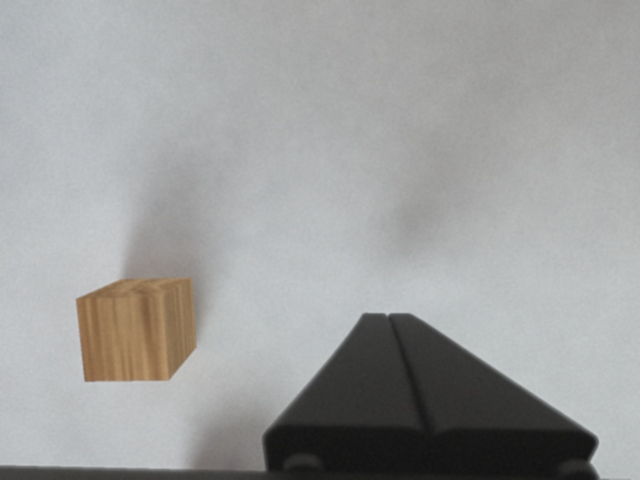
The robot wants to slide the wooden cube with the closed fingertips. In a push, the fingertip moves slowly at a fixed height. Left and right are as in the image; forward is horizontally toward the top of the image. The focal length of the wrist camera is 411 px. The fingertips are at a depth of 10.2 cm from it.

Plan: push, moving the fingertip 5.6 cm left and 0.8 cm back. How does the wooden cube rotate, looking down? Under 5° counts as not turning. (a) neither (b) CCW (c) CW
c
